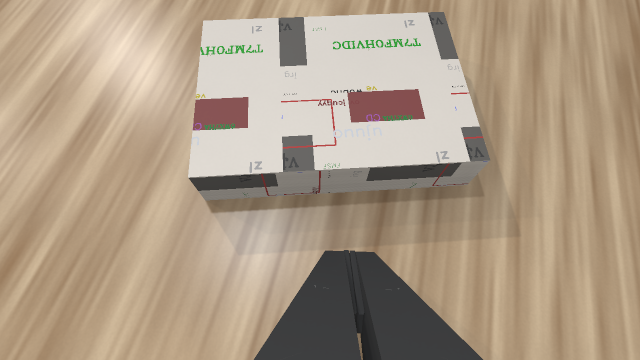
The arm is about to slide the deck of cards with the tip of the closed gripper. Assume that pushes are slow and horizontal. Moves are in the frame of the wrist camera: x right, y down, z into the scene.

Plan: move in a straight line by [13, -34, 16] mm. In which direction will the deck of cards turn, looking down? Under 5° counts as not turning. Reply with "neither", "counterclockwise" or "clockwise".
counterclockwise

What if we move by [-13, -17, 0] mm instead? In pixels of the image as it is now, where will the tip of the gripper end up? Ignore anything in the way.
[307, 203]

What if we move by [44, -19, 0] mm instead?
[491, 198]
